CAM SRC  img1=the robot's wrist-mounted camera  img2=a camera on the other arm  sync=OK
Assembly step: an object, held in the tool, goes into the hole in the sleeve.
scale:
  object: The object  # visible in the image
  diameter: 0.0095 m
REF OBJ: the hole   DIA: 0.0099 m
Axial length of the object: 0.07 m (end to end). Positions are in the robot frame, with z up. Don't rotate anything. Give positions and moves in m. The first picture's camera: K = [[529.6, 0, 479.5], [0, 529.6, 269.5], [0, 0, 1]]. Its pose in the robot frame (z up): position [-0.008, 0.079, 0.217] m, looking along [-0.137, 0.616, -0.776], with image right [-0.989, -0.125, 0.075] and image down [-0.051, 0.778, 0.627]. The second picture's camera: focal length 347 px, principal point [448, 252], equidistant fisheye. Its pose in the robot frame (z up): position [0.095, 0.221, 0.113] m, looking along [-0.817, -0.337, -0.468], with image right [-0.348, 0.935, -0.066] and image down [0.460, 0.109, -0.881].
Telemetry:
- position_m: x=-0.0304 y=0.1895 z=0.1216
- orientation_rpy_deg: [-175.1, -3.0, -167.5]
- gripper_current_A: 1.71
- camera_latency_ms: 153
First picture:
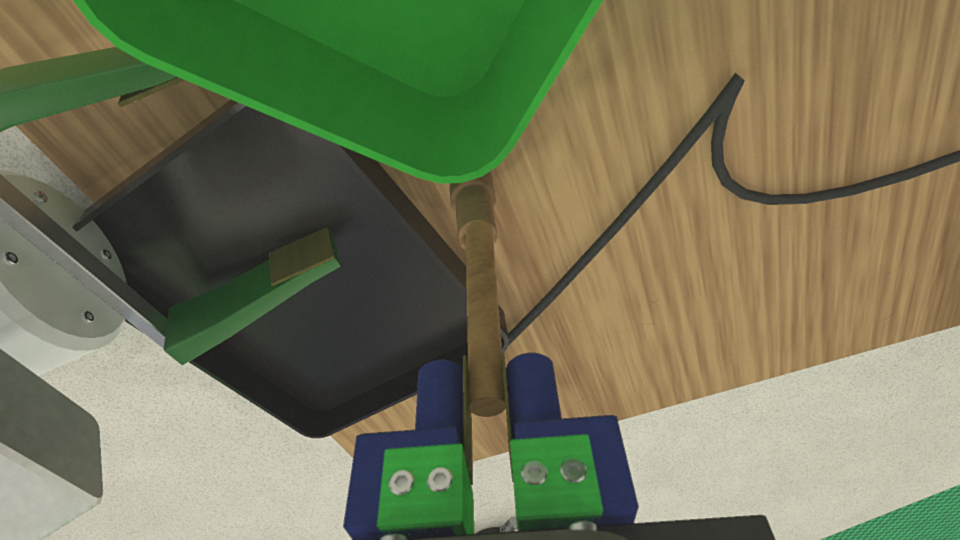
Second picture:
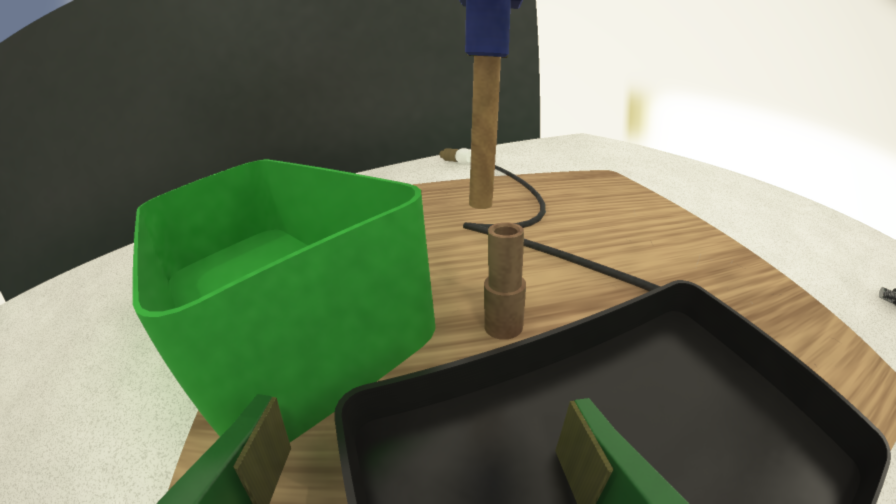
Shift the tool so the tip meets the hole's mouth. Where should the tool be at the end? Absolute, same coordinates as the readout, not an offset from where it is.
x=-0.0319 y=0.1997 z=0.1108

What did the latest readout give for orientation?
[-175.1, -3.0, -167.5]

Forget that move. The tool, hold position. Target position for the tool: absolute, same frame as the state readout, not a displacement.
x=-0.0304 y=0.1895 z=0.1216
